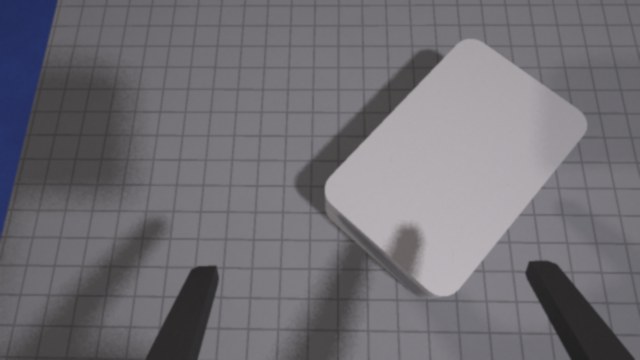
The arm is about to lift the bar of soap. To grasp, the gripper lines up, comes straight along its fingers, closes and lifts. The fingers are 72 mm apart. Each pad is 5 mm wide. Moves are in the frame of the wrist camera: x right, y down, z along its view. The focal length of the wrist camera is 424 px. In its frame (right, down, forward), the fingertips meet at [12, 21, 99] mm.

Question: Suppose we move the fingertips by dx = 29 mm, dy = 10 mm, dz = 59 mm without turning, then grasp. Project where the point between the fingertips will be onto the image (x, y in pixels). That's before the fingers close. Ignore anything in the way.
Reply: [430, 262]

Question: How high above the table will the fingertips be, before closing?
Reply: 12 mm

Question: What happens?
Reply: It slips out as the fingers close.
